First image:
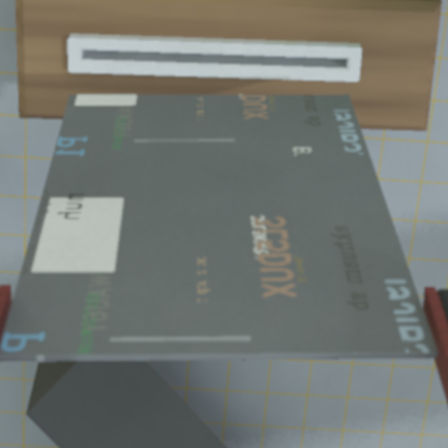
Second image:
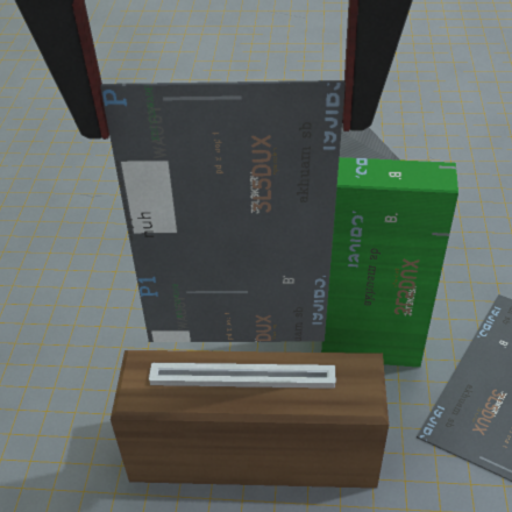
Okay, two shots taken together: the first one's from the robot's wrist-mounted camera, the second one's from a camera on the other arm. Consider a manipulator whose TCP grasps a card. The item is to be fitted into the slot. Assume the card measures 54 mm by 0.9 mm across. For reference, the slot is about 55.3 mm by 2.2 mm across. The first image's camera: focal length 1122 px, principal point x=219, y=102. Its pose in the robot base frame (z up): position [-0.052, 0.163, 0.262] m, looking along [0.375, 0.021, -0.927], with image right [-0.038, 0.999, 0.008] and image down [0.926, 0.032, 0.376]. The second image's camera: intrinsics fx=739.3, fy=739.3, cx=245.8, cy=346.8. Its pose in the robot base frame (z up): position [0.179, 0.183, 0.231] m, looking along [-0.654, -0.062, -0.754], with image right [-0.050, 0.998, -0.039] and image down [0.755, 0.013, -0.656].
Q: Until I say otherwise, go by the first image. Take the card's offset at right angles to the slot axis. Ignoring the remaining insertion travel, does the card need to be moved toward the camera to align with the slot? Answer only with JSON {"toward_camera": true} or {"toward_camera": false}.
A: {"toward_camera": true}
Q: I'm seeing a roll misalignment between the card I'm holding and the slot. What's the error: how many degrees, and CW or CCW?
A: 2° CCW
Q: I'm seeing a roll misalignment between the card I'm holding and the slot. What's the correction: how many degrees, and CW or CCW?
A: 2° CW
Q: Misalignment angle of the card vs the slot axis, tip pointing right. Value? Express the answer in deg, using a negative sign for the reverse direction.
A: -1
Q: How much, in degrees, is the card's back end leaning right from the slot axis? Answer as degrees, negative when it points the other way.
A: 1
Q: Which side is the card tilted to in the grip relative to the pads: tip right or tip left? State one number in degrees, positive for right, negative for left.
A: -1
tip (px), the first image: x=209, y=96
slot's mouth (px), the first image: x=214, y=59
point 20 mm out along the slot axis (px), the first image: x=215, y=95
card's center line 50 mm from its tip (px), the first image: x=213, y=218
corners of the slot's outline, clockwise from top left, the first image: x=81, y=50, x=347, y=59, x=346, y=69, x=81, y=60
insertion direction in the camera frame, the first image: [-0.01, -0.38, 0.93]
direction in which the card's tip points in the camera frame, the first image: [-0.02, -0.38, 0.93]
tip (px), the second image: x=236, y=341
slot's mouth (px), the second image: x=242, y=372
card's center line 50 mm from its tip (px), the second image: x=229, y=212
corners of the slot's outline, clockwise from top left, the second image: x=159, y=368, x=326, y=371, x=326, y=376, x=158, y=374
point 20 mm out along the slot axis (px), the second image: x=239, y=331
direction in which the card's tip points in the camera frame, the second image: [0.03, 0.66, 0.75]
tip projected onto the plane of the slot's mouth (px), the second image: x=238, y=375
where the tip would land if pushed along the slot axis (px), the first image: x=209, y=66
